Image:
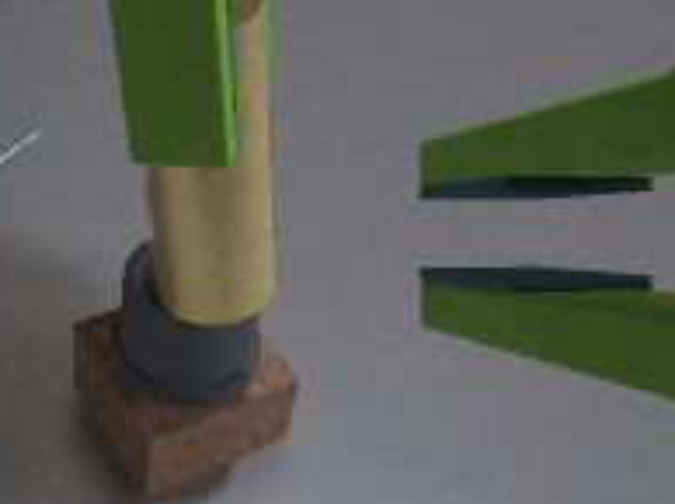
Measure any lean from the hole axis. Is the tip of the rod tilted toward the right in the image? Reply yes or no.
yes
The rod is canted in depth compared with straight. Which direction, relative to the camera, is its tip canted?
Toward the camera
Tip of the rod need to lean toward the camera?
No
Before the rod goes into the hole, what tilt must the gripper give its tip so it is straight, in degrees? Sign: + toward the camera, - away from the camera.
-4°
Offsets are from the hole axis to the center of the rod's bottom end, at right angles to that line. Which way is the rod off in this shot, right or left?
It's off to the right.
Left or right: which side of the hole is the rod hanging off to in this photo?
right
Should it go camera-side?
No.
